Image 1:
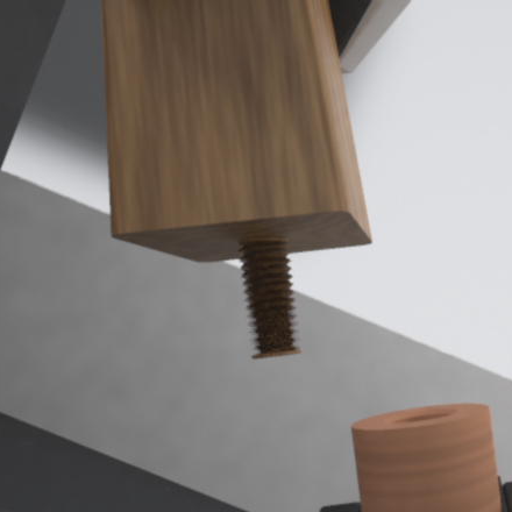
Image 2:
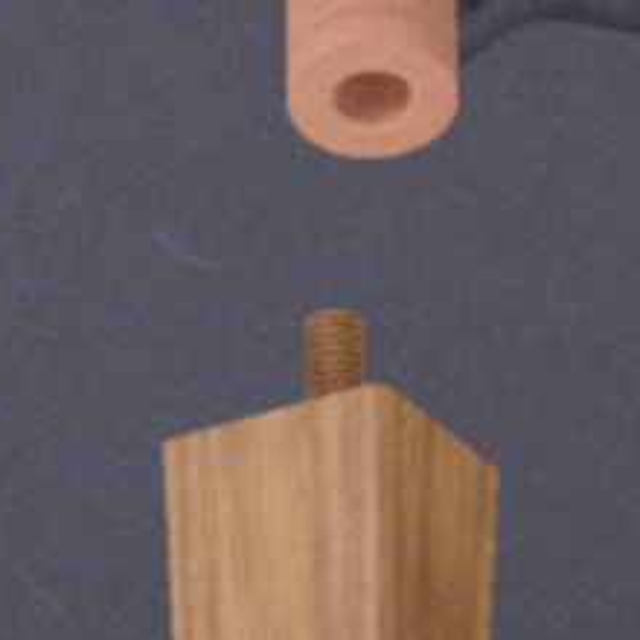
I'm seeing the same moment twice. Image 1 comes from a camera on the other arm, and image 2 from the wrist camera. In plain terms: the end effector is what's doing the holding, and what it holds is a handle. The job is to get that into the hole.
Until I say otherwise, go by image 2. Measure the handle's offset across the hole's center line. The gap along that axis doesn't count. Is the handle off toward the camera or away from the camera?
away from the camera

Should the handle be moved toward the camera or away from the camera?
toward the camera

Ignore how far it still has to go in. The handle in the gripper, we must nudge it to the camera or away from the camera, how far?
To the camera, 29 mm.

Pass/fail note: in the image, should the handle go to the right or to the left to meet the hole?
To the right
